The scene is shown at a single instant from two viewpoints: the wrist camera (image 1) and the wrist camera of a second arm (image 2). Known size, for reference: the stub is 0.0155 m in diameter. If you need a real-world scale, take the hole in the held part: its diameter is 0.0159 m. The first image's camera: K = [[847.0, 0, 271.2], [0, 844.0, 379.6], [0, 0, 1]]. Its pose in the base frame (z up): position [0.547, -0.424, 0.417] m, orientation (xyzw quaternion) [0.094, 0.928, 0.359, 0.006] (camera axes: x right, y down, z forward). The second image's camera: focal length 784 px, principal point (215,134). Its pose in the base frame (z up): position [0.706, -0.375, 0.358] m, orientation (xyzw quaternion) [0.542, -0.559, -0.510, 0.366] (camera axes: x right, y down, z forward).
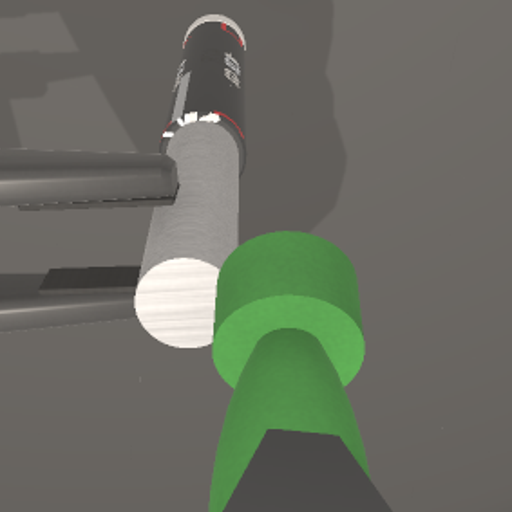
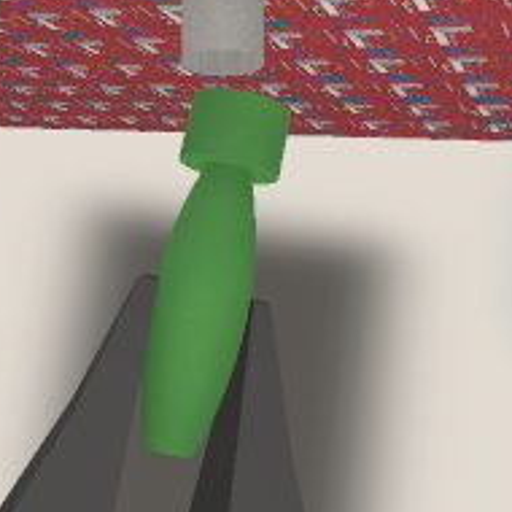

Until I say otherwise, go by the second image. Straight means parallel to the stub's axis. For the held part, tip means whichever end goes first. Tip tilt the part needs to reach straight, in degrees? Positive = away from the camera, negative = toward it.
-2.5°
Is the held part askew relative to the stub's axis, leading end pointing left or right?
Right
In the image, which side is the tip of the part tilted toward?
Right
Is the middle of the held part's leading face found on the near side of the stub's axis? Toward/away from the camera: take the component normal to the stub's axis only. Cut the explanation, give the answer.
No
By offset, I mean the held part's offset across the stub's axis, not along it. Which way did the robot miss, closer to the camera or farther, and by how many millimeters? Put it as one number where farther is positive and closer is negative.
+15.3 mm
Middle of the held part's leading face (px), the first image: (287,287)
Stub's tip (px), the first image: (186,304)
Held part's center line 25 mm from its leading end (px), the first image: (289,416)
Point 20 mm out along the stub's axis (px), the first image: (178,378)
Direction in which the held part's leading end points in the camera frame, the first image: [0.00, -0.72, 0.70]
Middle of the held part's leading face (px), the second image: (242,105)
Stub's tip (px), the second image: (222,63)
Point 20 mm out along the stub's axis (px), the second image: (222,168)
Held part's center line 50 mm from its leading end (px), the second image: (189,353)
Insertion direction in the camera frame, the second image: [0.00, -0.97, 0.24]
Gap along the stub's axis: 3.8 mm
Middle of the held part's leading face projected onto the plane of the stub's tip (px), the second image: (242,87)
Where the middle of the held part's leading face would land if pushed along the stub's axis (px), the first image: (285,275)
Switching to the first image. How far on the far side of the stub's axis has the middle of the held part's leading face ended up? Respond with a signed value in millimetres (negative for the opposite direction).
-5.2
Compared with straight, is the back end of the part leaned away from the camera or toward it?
Away from the camera
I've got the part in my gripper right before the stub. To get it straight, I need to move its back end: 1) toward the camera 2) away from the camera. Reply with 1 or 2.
1
